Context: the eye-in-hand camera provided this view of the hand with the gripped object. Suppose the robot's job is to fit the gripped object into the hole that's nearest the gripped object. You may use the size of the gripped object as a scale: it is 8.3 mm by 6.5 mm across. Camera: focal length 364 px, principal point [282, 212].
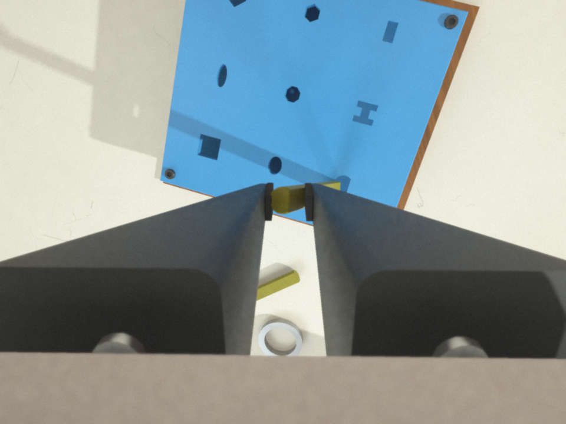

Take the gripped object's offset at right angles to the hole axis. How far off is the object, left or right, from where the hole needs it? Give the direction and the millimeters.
3.6 mm left

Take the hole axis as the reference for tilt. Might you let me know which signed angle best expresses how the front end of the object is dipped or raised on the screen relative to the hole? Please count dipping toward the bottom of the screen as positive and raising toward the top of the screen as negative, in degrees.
+10°

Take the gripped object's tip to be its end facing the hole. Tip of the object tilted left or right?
Right

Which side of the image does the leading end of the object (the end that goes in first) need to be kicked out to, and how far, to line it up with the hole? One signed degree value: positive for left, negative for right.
11°

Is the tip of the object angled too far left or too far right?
Too far right

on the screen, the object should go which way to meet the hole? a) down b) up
b

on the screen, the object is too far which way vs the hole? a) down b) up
a

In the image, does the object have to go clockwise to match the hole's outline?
Yes.

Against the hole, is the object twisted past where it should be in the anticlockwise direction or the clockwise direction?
anticlockwise
